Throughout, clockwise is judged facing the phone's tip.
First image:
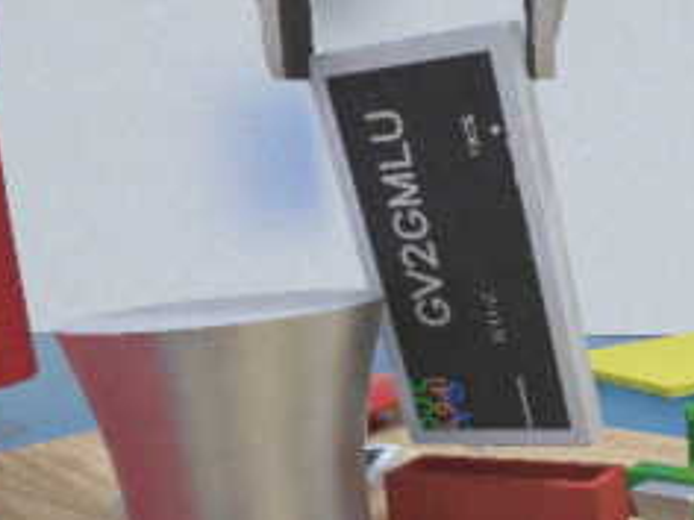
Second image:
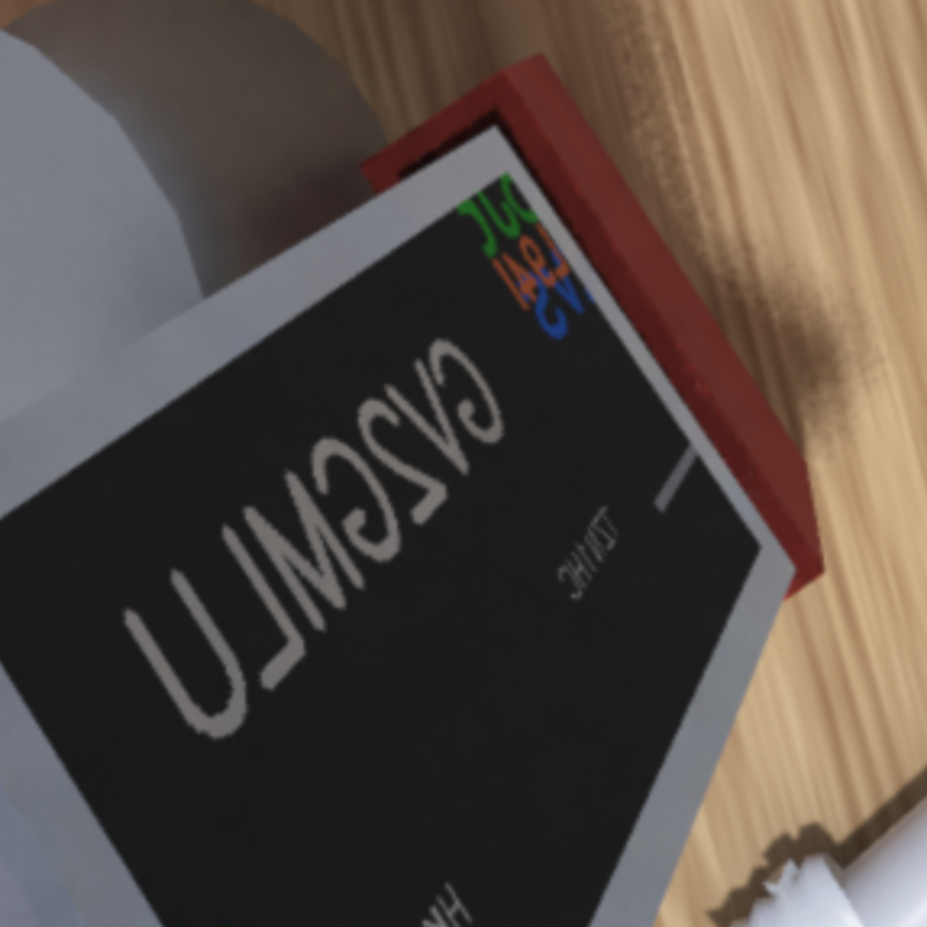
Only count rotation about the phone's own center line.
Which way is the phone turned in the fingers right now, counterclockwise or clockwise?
counterclockwise
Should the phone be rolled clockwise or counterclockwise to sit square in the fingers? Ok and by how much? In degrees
clockwise, 21°
